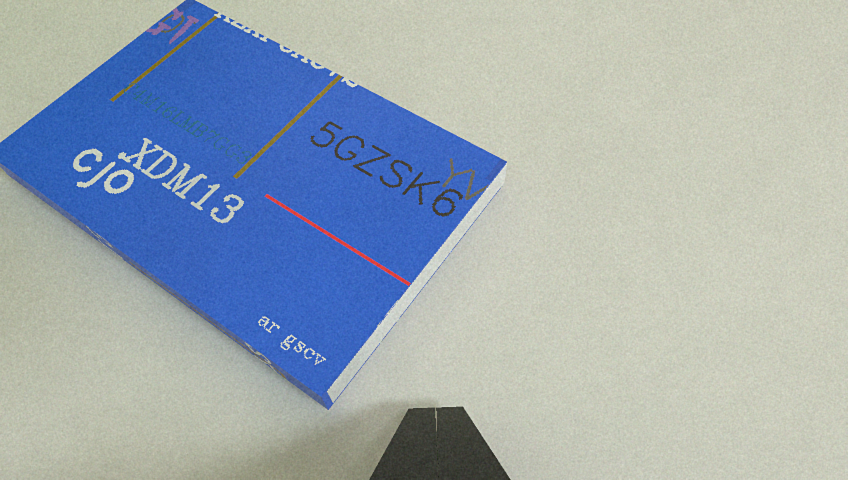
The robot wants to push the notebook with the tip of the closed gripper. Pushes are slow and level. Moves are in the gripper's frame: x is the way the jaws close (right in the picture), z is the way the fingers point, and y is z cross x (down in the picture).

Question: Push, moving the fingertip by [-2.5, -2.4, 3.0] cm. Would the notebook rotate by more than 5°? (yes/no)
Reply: no

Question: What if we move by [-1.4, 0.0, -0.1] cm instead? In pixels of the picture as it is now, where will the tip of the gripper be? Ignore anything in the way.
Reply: [381, 421]

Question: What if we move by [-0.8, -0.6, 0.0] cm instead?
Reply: [405, 400]
